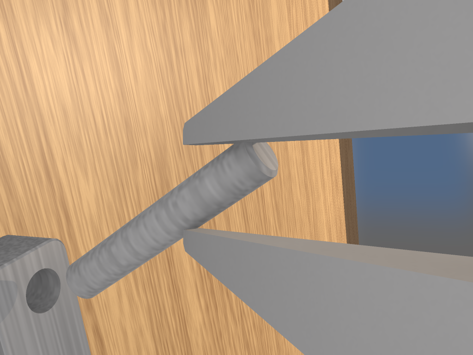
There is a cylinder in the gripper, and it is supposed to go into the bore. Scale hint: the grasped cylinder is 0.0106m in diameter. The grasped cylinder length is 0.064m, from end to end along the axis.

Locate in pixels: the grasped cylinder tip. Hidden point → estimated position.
[81, 281]

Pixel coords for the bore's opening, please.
[43, 290]

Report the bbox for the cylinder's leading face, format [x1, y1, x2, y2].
[67, 266, 94, 296]

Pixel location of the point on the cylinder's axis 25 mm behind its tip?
[141, 239]

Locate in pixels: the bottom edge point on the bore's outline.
[38, 313]

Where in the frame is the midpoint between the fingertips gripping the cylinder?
[189, 186]

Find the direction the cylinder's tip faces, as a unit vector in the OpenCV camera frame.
[-0.73, 0.51, 0.45]

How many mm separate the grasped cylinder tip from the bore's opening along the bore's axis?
13.7 mm

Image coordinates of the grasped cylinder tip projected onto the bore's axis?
[81, 296]

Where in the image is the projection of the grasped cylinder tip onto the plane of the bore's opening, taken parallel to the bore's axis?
[43, 276]

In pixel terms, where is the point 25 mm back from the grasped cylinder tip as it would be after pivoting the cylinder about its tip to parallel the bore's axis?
[159, 291]

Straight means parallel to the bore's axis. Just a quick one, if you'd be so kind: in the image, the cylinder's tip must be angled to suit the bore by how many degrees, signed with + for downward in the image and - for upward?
-28°

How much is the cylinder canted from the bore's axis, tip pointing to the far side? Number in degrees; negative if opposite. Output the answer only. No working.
16

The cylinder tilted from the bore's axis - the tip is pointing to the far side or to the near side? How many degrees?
far side, 16°

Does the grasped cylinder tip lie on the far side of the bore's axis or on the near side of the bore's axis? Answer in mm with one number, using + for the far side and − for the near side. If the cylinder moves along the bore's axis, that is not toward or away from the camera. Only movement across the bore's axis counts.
-1.3

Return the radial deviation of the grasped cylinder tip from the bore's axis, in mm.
3.9 mm
